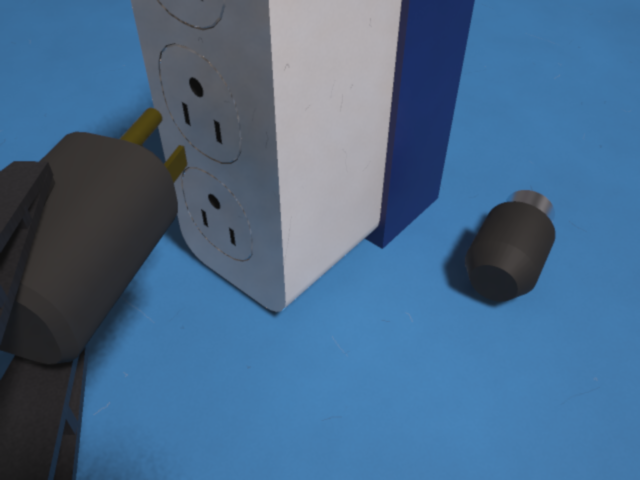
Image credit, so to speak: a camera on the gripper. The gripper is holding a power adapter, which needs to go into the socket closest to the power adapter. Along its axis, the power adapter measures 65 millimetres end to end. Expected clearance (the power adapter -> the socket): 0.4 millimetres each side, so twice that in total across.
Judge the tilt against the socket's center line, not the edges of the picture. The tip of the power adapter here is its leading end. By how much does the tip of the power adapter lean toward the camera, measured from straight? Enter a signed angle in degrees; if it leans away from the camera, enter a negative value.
-18°
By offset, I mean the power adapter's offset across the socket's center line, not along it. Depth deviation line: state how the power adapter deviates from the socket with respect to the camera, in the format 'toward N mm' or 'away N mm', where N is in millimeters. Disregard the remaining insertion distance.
away 4.5 mm
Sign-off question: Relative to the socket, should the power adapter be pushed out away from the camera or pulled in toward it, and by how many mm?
In toward the camera, 4.5 mm
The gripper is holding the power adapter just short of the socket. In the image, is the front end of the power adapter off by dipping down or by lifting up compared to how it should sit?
up
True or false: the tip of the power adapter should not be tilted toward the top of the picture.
True
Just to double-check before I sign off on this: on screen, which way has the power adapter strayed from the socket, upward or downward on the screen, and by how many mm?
Downward, 0.8 mm
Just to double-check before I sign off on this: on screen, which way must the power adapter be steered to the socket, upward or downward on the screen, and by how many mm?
Upward, 0.8 mm
